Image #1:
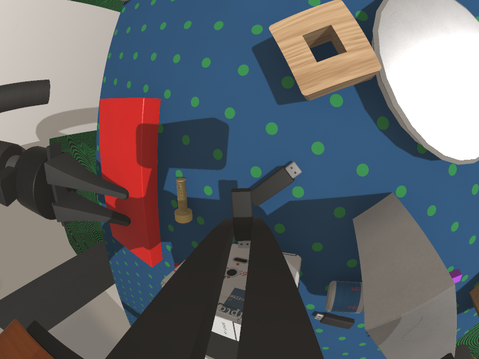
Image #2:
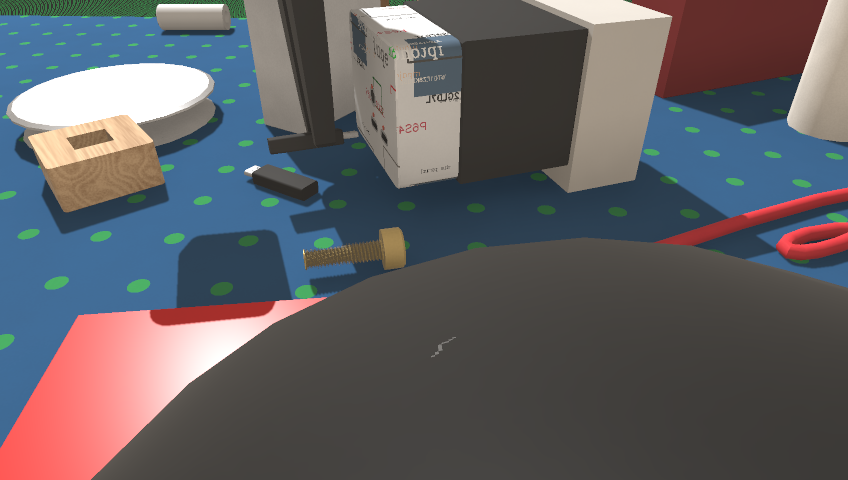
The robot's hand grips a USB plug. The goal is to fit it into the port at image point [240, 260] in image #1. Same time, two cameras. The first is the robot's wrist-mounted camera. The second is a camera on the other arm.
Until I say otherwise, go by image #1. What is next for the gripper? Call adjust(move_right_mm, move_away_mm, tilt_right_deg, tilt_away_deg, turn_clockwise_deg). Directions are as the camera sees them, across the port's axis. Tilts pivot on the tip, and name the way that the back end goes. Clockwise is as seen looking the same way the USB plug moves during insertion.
adjust(-3.3, -2.9, 0, 0, 19)
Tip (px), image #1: [244, 247]
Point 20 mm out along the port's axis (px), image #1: [238, 234]
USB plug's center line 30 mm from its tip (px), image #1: [241, 203]
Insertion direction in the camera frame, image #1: [0.07, 0.96, 0.26]
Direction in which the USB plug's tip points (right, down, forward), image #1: [0.07, 0.96, 0.26]
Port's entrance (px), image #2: [374, 124]
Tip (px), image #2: [356, 133]
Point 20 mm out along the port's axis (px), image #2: [329, 130]
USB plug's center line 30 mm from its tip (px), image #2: [288, 143]
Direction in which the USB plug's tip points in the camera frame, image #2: [0.94, -0.19, 0.28]
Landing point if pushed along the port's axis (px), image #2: [373, 131]
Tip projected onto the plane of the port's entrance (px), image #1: [245, 257]
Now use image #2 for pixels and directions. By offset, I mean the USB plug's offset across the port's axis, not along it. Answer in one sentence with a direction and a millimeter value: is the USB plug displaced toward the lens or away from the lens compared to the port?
It is displaced 3.2 mm away from the lens.
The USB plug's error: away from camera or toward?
Away from the camera.
